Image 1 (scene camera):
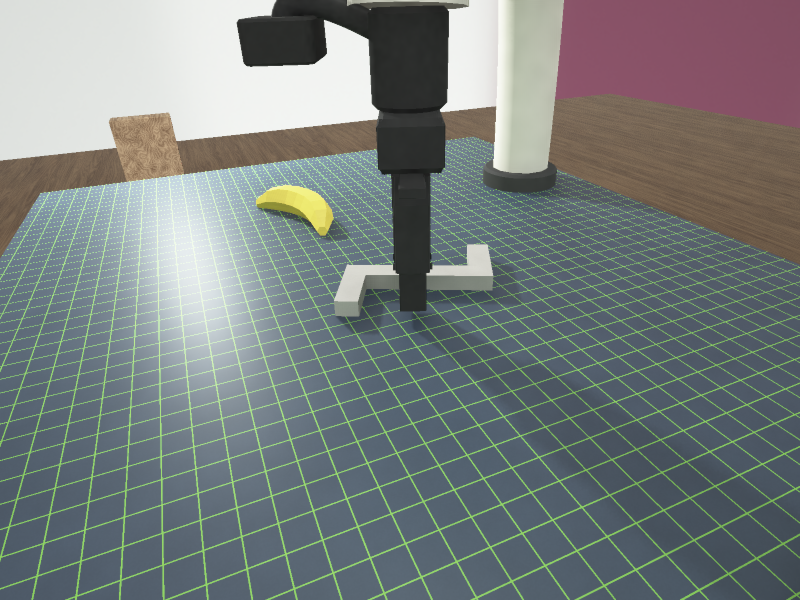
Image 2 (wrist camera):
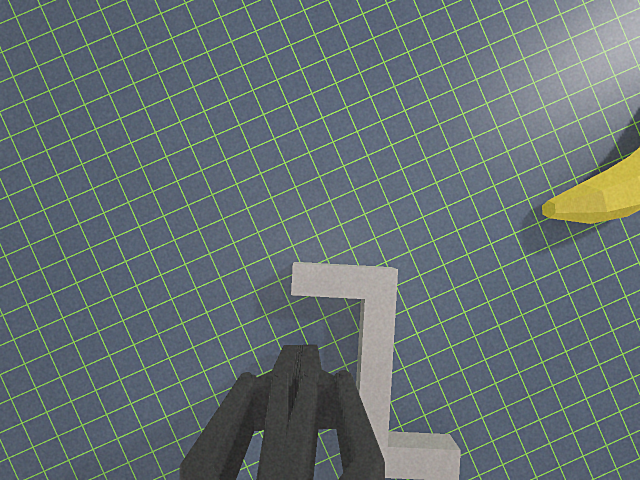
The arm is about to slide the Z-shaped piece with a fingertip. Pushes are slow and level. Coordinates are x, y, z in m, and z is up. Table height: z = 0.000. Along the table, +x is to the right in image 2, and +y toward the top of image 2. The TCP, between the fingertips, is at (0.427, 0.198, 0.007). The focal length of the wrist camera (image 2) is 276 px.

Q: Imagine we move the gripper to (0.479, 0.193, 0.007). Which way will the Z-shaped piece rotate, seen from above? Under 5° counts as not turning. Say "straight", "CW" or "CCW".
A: straight
